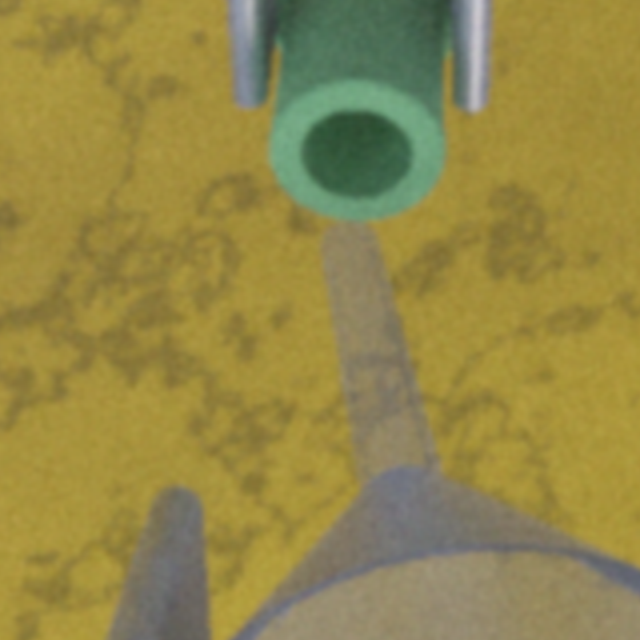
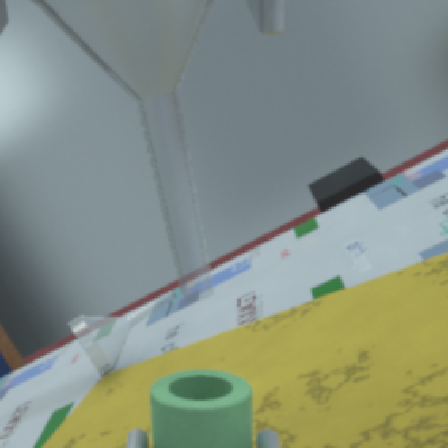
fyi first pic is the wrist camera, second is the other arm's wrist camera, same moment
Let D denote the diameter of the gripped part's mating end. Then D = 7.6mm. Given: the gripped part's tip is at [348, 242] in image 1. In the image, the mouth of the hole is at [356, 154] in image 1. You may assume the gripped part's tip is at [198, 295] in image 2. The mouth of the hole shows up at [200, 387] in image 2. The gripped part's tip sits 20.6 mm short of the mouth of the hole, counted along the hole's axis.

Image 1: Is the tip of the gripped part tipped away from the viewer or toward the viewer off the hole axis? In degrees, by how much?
away, 3°
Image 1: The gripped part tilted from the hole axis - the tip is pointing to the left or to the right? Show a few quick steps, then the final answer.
Tip at [348, 242]
50 mm back along its center line: [426, 598]
If it were straight, that would be at [326, 614]
The difference has a component of 99.0 px to the right
At about 11.83 px/mm, that's 99.0 / 11.83 = 8.4 mm
Its back end leans asin(8.4 / 50) = 10° that way, so its tip points to the left
Answer: left
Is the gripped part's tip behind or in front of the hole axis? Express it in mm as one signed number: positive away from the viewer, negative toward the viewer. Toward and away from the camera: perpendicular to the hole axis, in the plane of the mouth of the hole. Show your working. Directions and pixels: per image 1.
Image 1: tip at [348, 242], hole at [356, 154]
Image 2: tip at [198, 295], hole at [200, 387]
Let g be the gap along the axis, d the offset away from image 1's camera, and s the offset to the right in image 1
s ≈ -0.3 mm
In image 1 it looks 9.5 mm out along the axis: 0.6 g + 0.8 d = 9.5
In image 2 it looks 17.7 mm out along the axis: 0.92 g + 0.39 d + 0.02 s = 17.7
Solving: g = 20.8 mm, d = -3.8 mm
Answer: -3.8
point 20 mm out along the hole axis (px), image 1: [350, 263]
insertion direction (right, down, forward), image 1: [0.12, -0.60, 0.79]
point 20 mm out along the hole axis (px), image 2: [198, 294]
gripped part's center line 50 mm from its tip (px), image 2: [142, 24]
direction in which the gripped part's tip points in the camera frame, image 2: [0.24, 0.93, 0.29]
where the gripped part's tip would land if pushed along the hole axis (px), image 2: [200, 394]
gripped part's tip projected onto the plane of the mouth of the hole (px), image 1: [355, 130]
